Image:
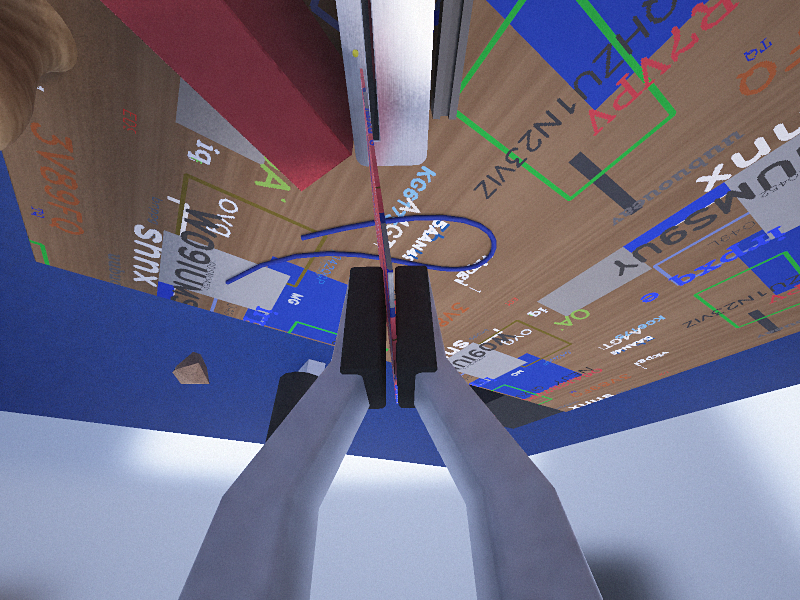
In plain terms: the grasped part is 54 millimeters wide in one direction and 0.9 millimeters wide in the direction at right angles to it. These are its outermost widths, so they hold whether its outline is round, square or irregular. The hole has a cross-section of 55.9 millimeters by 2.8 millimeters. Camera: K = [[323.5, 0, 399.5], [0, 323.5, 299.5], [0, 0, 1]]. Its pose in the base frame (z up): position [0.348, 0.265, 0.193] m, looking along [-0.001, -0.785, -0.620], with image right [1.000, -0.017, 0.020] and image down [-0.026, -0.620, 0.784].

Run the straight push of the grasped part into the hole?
No. Swing the grasped part's back end 6° to the left, pivoting on its leading end. Move the grasped part 3.0 mm to the left and 28.8 mm toward the viewer. Then slide it straight in.

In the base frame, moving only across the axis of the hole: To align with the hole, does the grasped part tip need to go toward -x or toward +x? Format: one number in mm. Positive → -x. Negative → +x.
-2.5

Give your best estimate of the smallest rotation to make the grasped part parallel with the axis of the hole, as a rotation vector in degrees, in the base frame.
[-1, -6, 0]

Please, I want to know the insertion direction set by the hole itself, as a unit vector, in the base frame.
[0.00, 0.00, -1.00]

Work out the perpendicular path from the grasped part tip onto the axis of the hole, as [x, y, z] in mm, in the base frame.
[2.5, 28.9, 0.0]

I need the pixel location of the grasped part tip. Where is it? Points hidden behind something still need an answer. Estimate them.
[369, 153]

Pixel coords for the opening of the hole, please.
[369, 52]

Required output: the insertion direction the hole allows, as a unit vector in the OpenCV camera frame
[-0.02, -0.78, 0.62]

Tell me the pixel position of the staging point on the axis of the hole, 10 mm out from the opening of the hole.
[368, 63]

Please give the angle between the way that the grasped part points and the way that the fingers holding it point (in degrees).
6°

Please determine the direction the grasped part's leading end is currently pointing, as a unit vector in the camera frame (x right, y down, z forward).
[-0.12, -0.78, 0.61]

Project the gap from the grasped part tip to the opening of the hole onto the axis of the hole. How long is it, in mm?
Hard to tell from nearly end-on: probably 5 to 19 mm. A side view would settle it.

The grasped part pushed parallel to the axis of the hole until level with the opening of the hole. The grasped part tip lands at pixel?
[369, 143]
